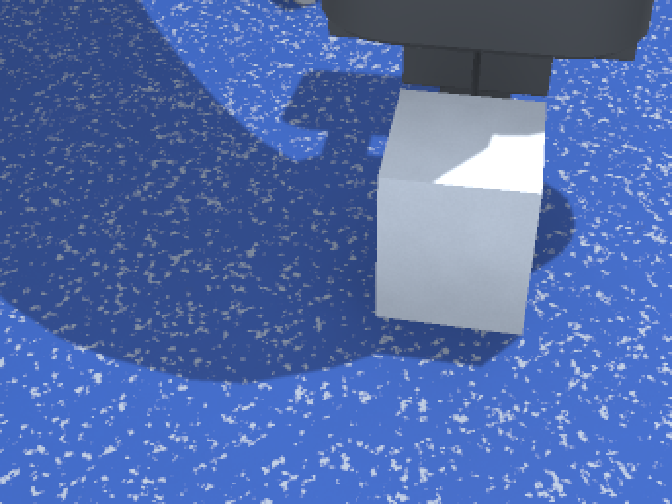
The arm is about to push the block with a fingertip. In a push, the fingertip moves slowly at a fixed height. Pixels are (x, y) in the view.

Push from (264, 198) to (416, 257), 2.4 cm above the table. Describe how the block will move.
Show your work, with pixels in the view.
In the view, it goes mostly right.
The center of mass is at (460, 210). Projected to the push's height, it's at (459, 215).
The push's line passes below the center of mass.
Pushing right, below the center of mass, turns it counterclockwise.
Answer: It slides, and turns counterclockwise by about 35° (seen from above).
